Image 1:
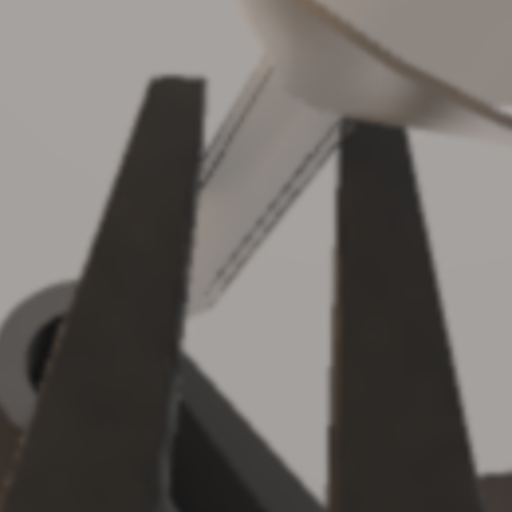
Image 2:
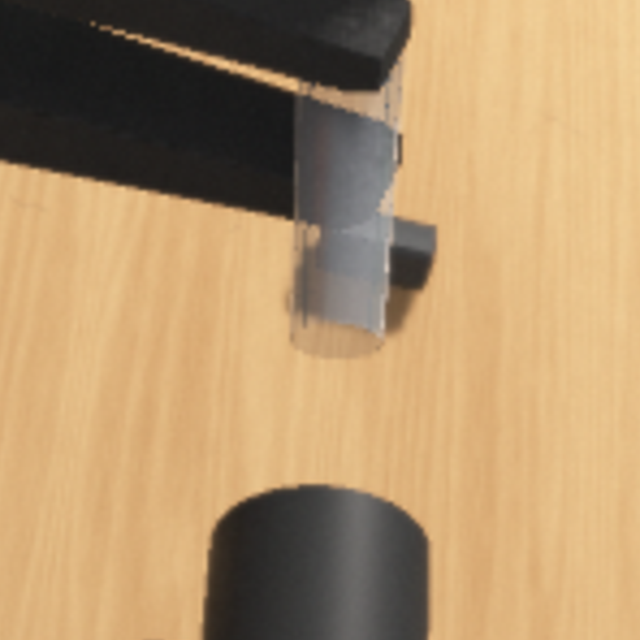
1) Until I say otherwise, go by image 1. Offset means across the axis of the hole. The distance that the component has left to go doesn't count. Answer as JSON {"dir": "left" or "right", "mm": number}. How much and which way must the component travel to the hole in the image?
{"dir": "left", "mm": 5.9}

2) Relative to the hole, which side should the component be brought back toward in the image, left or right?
Left

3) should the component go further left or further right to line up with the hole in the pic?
further left

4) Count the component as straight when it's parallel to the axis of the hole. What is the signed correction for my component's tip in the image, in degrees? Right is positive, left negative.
16°
